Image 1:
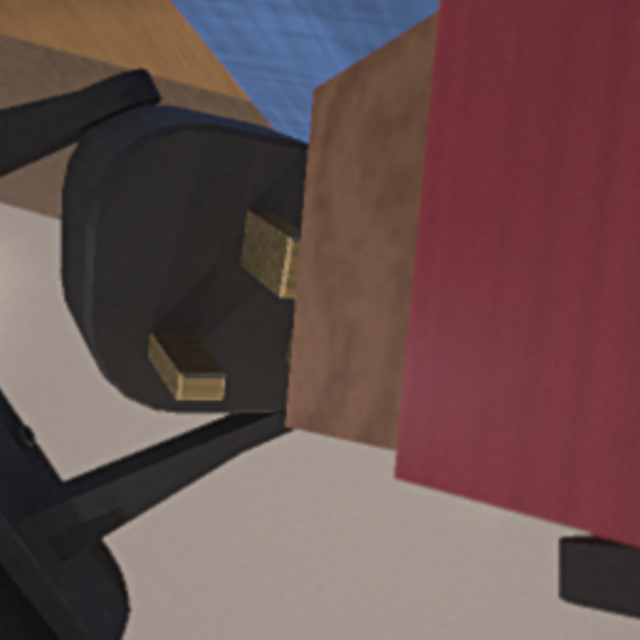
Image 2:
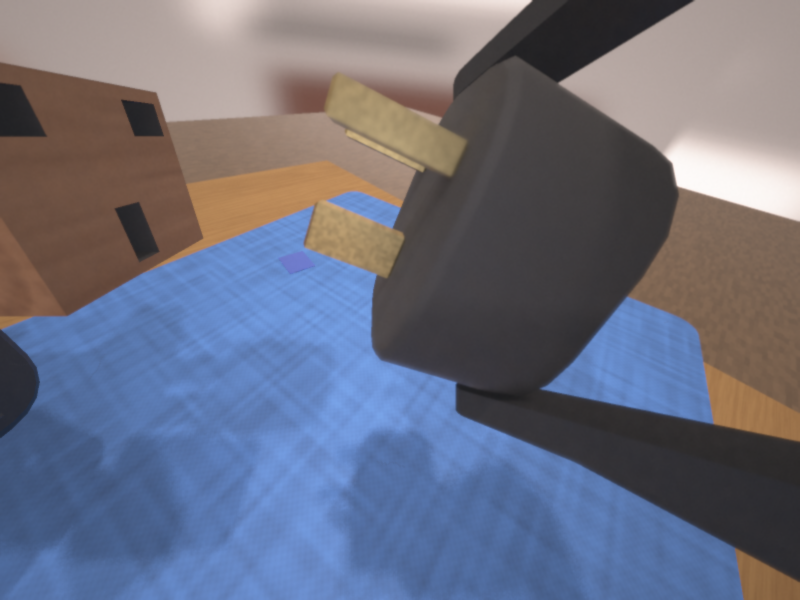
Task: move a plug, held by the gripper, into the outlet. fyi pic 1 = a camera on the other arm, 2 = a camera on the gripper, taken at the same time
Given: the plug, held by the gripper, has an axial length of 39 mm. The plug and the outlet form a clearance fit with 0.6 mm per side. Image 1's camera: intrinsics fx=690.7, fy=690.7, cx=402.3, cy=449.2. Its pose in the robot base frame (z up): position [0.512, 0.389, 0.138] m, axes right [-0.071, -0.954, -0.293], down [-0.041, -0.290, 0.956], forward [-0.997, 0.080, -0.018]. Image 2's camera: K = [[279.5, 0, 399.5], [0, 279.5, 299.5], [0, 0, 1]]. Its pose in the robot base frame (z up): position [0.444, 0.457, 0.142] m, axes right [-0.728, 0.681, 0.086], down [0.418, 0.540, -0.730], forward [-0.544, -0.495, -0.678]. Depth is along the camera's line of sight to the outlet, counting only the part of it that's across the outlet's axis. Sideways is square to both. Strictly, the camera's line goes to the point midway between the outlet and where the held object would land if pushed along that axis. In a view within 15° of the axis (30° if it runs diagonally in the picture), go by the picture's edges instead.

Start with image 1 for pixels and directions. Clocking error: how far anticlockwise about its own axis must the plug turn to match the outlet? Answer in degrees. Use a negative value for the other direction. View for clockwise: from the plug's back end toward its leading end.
5

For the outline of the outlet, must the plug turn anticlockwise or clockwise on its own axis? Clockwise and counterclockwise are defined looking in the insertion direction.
anticlockwise

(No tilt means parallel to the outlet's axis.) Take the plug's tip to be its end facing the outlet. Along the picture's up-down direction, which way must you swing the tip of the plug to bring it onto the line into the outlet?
Upward

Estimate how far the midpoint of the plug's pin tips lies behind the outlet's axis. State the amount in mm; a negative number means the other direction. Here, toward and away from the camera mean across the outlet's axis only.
-1.7

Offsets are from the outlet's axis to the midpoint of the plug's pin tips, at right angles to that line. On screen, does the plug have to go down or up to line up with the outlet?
Up

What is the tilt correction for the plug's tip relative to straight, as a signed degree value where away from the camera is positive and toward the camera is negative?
+4°

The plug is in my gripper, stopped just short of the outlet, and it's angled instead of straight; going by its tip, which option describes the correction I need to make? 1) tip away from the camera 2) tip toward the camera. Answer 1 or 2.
1

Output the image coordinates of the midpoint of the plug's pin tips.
(290, 324)

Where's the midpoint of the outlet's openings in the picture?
(451, 293)

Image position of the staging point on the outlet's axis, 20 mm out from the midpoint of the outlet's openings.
(347, 303)

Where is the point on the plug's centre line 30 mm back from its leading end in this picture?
(219, 262)

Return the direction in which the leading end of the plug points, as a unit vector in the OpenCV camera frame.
[0.51, 0.47, -0.72]

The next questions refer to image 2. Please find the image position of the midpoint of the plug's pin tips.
(323, 178)

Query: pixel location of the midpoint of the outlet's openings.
(119, 186)

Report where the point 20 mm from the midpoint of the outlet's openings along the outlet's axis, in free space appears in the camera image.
(247, 190)

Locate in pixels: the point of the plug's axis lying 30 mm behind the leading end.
(481, 247)

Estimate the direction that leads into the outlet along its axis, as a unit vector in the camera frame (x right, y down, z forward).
[-1.00, -0.01, -0.07]

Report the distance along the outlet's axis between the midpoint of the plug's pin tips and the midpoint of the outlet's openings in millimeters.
32.9 mm

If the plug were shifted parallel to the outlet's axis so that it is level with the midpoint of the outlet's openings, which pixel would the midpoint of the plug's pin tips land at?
(105, 170)

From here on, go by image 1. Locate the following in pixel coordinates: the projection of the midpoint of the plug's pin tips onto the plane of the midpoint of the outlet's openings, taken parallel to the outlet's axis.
(439, 316)

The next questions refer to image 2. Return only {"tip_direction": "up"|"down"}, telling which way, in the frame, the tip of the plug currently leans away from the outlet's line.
{"tip_direction": "up"}
